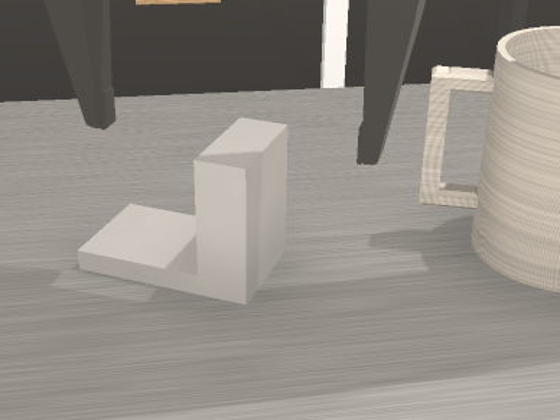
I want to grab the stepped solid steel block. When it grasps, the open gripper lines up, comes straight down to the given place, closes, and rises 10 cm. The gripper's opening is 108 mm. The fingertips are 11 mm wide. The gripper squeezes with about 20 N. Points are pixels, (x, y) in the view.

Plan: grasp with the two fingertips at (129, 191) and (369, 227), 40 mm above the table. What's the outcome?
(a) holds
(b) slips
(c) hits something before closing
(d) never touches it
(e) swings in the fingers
a
